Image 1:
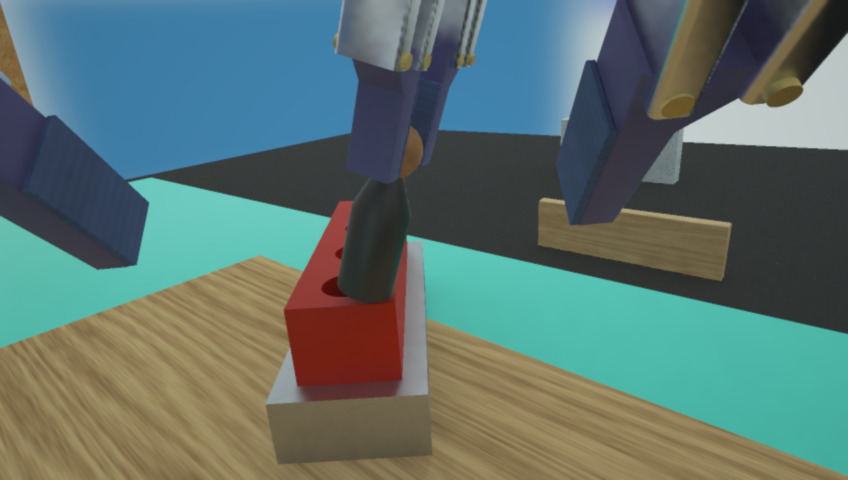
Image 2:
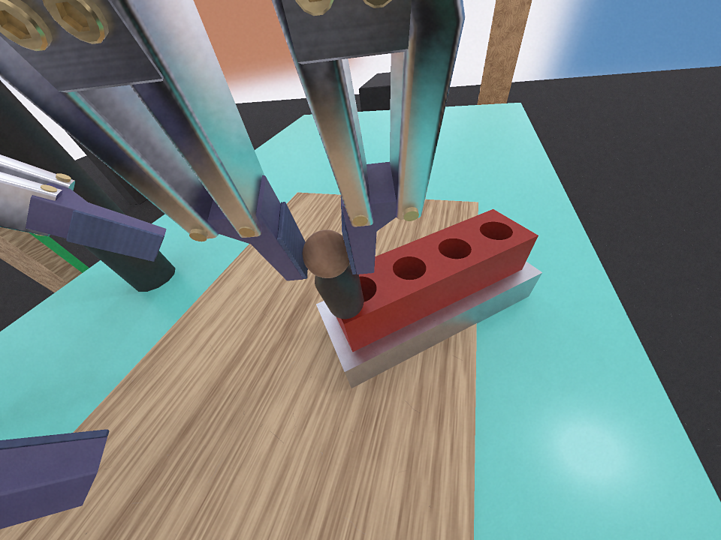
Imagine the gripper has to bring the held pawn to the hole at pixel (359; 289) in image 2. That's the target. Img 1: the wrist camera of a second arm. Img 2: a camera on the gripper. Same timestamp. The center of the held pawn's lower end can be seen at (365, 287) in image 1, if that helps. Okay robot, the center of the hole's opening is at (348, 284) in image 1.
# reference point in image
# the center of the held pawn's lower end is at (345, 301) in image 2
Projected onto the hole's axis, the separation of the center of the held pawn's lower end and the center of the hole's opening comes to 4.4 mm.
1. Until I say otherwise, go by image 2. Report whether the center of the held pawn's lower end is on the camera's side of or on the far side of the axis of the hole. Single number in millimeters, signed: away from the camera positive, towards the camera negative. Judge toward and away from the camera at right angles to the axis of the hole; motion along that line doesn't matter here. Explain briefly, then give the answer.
Image 2: lower end at (345, 301), hole at (359, 289)
Image 1: lower end at (365, 287), hole at (348, 284)
Let g be the gap along the axis, d the offset away from image 2's camera, and s the offset to the right in image 2
s ≈ -10.9 mm
In image 2 it looks -6.4 mm out along the axis: 0.66 g + 0.75 d + 0.04 s = -6.4
In image 1 it looks 6.7 mm across the axis (right is positive): -0.92 d + 0.39 s = 6.7
Solving: g = 4.5 mm, d = -11.9 mm
=> -11.9

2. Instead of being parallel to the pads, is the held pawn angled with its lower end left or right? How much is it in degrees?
0°

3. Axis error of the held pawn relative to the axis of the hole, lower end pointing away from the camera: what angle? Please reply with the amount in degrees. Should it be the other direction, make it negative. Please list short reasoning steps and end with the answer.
Lower end at (345, 301)
50 mm back along its center line: (331, 265)
If it were straight, that would be at (329, 242)
The difference has a component of 19.3 px towards the camera
At about 1.28 px/mm, that's 19.3 / 1.28 = 15.1 mm
Its upper end leans asin(15.1 / 50) = 18° that way, so its lower end points away from the camera
=> 18

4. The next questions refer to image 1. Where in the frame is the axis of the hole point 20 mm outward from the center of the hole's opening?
(343, 243)

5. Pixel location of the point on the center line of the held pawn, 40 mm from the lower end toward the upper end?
(383, 201)

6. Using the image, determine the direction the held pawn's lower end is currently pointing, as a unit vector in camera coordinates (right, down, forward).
[-0.22, 0.88, 0.42]

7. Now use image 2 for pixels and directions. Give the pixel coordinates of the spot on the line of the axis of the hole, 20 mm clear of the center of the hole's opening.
(355, 269)

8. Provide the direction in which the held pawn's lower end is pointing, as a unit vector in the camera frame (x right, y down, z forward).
[0.07, 0.44, 0.89]

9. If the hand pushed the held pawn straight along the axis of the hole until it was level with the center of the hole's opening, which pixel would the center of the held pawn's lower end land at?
(347, 305)

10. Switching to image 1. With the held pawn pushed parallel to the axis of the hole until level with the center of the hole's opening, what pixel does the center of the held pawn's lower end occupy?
(366, 296)

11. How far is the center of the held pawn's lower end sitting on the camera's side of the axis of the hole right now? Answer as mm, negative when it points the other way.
14.5

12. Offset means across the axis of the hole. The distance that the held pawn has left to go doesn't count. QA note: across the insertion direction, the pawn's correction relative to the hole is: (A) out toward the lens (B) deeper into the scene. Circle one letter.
B

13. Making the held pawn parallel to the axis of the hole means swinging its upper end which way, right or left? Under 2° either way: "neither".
left

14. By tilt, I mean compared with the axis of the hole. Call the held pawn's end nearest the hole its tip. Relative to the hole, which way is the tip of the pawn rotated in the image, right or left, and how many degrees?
Left, 16 degrees
